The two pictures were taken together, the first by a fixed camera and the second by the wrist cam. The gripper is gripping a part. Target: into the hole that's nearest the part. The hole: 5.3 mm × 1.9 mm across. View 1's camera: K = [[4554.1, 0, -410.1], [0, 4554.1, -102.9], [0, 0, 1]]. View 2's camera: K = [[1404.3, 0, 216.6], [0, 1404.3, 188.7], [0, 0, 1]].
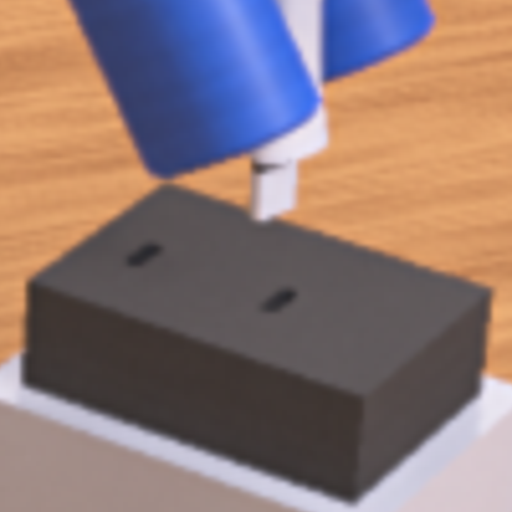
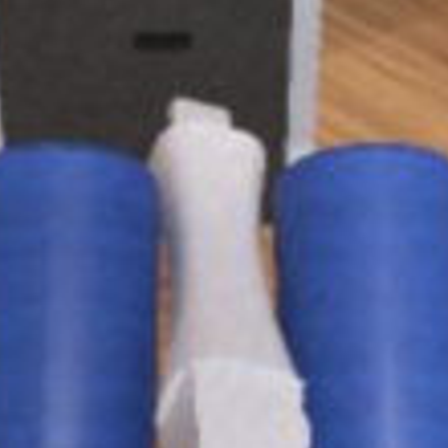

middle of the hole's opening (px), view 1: (278, 300)
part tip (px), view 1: (271, 210)
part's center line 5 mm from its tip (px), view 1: (274, 164)
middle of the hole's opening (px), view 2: (162, 41)
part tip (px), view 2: (199, 111)
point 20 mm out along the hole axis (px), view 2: (155, 178)
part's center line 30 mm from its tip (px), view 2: (225, 371)
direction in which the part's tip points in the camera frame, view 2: [-0.07, -0.61, 0.79]
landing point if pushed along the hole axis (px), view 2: (200, 41)
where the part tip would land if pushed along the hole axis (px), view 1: (262, 314)
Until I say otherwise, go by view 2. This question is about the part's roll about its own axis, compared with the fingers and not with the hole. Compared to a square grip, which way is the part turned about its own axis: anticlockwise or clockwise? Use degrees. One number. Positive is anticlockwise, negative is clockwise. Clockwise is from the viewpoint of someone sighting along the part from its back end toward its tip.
-19
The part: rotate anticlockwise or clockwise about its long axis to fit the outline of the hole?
anticlockwise
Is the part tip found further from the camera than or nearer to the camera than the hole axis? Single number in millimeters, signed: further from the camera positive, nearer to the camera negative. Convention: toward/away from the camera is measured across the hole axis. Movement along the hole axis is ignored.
0
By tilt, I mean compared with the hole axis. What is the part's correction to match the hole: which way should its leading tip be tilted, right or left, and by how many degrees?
Right, 4 degrees
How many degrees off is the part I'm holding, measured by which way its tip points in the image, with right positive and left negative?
-4°
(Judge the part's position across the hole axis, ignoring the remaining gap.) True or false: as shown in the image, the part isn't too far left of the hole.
True
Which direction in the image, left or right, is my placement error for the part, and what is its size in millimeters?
Right, 3 mm
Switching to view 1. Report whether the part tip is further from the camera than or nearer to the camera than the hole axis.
nearer
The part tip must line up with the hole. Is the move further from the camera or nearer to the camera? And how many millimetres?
further, 3 mm
